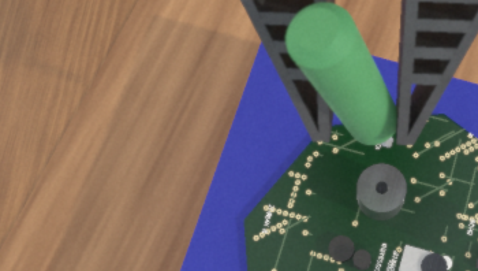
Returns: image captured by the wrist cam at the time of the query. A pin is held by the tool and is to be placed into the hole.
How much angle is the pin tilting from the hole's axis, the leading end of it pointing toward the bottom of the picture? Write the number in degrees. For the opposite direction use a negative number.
1
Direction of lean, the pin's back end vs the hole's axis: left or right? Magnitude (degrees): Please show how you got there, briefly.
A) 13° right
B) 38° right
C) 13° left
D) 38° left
Leading end at [390, 146]
50 mm back along its center line: [329, 49]
If it were straight, that would be at [402, 50]
The difference has a component of 72.9 px left
At about 6.38 px/mm, that's 72.9 / 6.38 = 11.4 mm
Its back end leans asin(11.4 / 50) = 13° that way, so its leading end points right
Answer: C
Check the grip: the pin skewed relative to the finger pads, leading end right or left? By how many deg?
13° right
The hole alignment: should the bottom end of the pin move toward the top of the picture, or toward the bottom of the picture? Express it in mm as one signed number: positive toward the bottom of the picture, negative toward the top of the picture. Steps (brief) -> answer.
Leading end at [390, 146], hole at [381, 187]
Gap along the axis ≈ 27.5 mm
Pushed straight in, it lands at [386, 176]
Its miss has a component of 11.5 px toward the top of the picture
Scale that way ≈ 3.54 px/mm
Offset = 11.5 / 3.54 = 3.2 mm
Answer: 3.2
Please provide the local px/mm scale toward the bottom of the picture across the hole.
3.6
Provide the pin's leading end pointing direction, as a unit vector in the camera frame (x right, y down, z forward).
[0.19, 0.24, 0.95]
